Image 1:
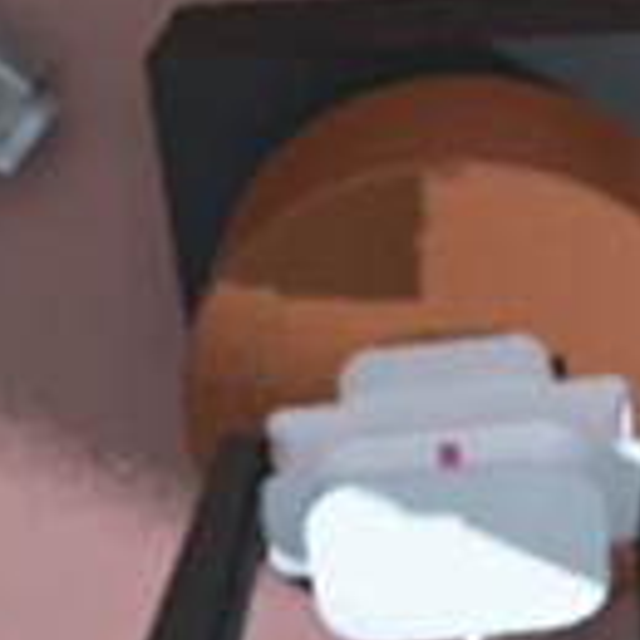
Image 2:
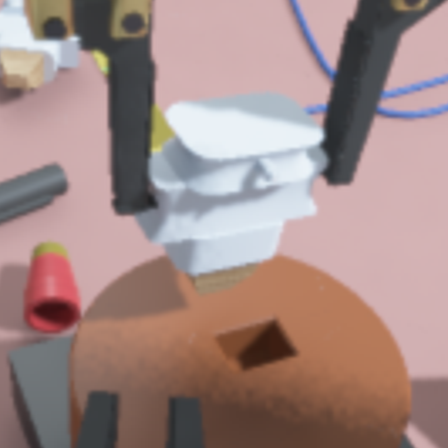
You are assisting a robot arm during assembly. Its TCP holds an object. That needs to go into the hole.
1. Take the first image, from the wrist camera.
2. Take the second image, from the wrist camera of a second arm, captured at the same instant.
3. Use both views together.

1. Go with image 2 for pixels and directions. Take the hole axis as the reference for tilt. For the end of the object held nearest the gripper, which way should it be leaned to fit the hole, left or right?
left
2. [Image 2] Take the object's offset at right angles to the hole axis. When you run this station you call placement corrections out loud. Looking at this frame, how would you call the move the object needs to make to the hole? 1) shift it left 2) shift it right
2
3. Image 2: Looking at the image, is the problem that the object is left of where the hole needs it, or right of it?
It's left of it.
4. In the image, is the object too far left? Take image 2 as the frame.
Yes
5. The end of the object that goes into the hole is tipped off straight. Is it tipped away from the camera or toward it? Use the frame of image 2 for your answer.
toward
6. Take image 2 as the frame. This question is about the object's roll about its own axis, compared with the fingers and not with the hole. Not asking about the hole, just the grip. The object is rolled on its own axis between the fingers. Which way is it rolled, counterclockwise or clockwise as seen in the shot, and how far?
Counterclockwise, 9°
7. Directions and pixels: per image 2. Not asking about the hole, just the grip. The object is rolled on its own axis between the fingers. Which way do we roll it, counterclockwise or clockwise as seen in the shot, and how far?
Clockwise, 9°
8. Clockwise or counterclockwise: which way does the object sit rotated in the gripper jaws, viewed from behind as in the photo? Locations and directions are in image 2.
Counterclockwise
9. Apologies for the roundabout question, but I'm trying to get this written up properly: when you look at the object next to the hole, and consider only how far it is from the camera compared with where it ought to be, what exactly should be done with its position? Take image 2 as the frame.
Move it closer to the camera
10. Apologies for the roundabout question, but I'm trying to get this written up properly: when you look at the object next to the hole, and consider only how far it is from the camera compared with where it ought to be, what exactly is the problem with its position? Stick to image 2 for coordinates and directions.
It's too far from the camera
